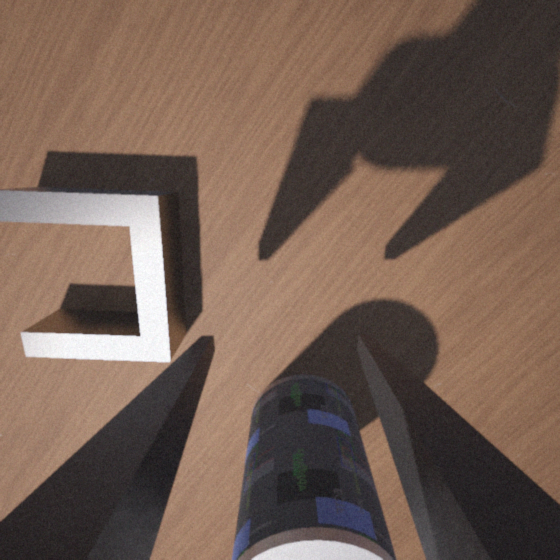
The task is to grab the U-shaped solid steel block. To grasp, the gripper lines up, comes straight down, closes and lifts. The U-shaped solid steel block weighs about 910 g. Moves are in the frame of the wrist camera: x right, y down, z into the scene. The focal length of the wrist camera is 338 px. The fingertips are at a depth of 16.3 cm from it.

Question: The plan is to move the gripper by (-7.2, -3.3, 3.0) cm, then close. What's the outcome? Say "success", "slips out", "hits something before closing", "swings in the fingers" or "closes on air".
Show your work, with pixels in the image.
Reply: Open fingertips: (99, 274) and (219, 273)
Their height above the table: 1.8 cm
Way in: clear.
The fingers overlap it by 1.5 cm from their tips.
Width at the pads: 1.5 cm
Once gripped, the pads press on it head-on.
Weight: about 910 g
Center of mass: (118, 273), 2.5 cm horizontally from the middle of where it's gripped
The pads can hold that.
Answer: success
